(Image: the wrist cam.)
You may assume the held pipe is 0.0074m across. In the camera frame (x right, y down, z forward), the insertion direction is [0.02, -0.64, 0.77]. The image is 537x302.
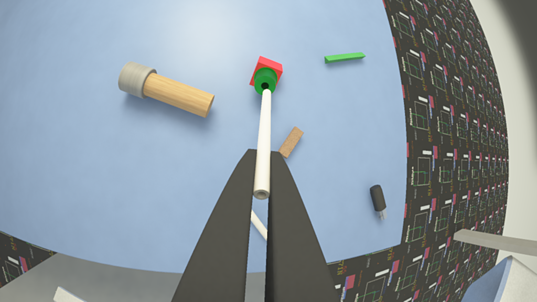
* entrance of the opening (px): (265, 85)
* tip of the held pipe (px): (266, 93)
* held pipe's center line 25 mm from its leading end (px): (266, 104)
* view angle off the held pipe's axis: 21 deg
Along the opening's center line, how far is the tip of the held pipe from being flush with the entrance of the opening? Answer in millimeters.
Can't tell exactly at this size: about 3 to 25 mm. A closer look would settle it.
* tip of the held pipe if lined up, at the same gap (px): (264, 91)
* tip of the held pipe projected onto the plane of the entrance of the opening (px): (267, 87)
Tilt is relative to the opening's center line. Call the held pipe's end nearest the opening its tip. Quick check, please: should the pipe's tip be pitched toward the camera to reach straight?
Yes
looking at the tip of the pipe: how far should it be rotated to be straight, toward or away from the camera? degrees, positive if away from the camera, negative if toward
-3°
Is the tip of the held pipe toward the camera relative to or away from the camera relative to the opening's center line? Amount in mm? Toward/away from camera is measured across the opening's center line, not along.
away, 1.6 mm
